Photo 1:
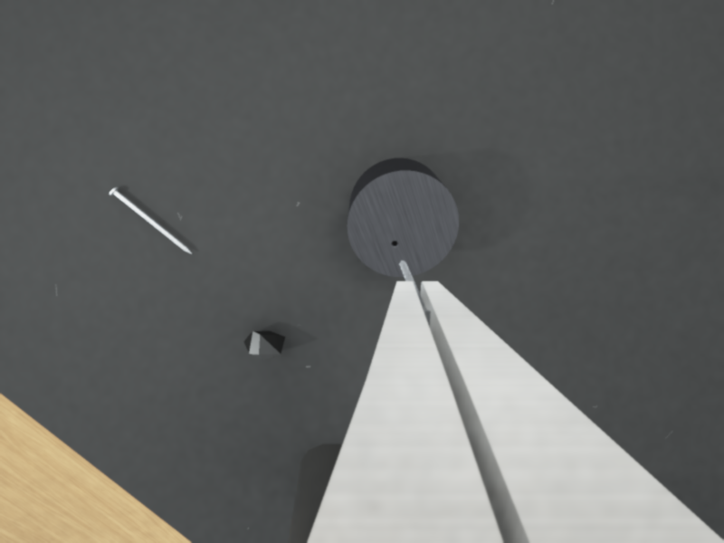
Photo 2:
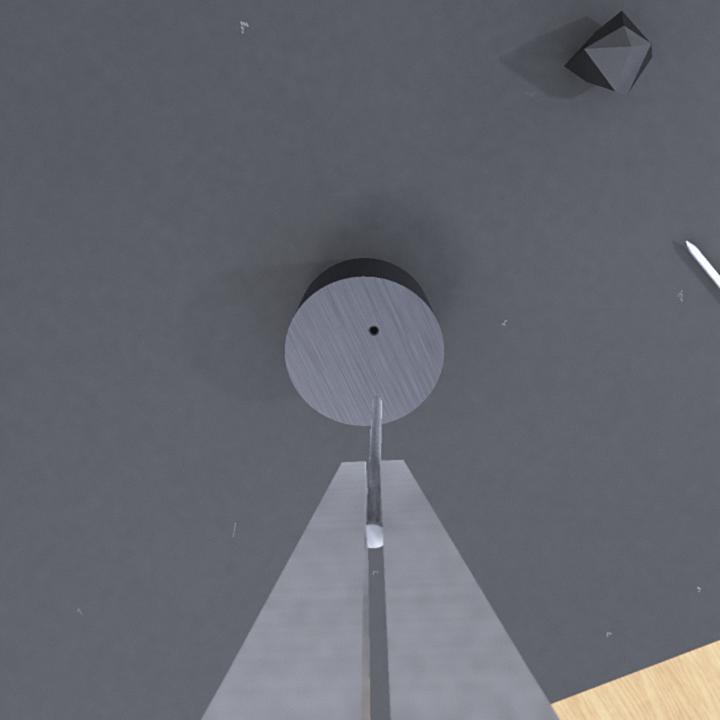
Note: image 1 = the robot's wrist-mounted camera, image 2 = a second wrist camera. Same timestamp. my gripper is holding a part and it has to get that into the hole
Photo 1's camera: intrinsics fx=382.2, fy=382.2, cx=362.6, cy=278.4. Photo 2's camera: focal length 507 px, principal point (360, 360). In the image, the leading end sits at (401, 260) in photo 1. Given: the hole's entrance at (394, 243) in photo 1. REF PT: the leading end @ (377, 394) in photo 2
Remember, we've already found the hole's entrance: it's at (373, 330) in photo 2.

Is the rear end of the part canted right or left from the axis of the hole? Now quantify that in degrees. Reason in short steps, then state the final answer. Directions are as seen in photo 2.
Leading end at (377, 394)
50 mm back along its center line: (373, 508)
If it were straight, that would be at (382, 492)
The difference has a component of 9.8 px left
At about 4.56 px/mm, that's 9.8 / 4.56 = 2.1 mm
Its rear end leans asin(2.1 / 50) = 2° that way, so its leading end points right
Answer: 2 degrees left
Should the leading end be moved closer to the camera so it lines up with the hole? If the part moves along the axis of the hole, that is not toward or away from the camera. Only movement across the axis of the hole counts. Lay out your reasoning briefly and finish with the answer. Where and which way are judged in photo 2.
Photo 2: leading end at (377, 394), hole at (373, 330)
Photo 1: leading end at (401, 260), hole at (394, 243)
Let g be the gap along the axis, d the offset away from photo 2's camera, and s the offset to the right in photo 2
s ≈ 0.2 mm
In photo 2 it looks 19.7 mm out along the axis: 0.31 g + 0.95 d = 19.7
In photo 1 it looks 8.2 mm out along the axis: 0.38 g - 0.9 d - 0.21 s = 8.2
Solving: g = 39.9 mm, d = 7.7 mm
Answer: Yes
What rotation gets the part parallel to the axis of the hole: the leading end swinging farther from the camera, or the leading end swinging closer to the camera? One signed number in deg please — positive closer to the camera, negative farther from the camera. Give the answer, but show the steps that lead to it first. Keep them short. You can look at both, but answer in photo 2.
Leading end at (377, 394)
50 mm back along its center line: (373, 508)
If it were straight, that would be at (382, 492)
The difference has a component of 16.4 px farther from the camera
At about 3.78 px/mm, that's 16.4 / 3.78 = 4.3 mm
Its rear end leans asin(4.3 / 50) = 5° that way, so its leading end points closer to the camera
Answer: -5
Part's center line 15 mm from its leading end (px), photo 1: (406, 272)
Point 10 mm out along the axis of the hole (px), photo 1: (396, 250)
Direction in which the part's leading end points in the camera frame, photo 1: [-0.04, -0.37, 0.93]
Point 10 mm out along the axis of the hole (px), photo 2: (374, 339)
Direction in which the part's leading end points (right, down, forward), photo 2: [0.05, -0.45, 0.89]
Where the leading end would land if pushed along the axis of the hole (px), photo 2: (375, 349)
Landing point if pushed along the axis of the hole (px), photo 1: (395, 231)
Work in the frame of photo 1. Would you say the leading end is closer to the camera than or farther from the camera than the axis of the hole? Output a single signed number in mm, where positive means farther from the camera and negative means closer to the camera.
-7.5
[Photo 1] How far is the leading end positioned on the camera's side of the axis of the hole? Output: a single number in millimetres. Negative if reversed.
+7.5
